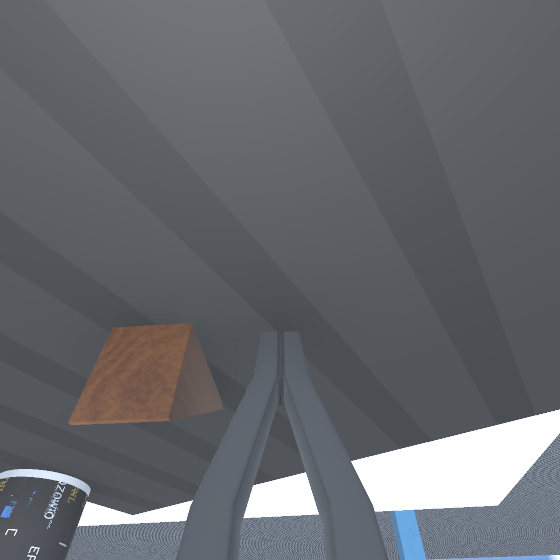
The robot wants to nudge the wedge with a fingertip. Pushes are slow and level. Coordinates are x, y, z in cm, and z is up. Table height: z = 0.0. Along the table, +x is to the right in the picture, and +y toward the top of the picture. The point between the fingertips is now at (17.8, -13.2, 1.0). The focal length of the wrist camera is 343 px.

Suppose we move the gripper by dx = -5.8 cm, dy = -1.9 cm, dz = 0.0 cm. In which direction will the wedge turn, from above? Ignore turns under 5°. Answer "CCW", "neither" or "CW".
CCW

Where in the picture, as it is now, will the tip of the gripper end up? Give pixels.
(146, 374)

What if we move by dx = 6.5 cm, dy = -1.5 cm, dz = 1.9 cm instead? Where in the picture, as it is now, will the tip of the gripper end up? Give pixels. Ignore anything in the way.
(449, 411)

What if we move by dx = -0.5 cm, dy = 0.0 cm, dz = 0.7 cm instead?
(267, 363)

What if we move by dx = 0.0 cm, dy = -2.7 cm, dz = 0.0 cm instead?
(280, 384)
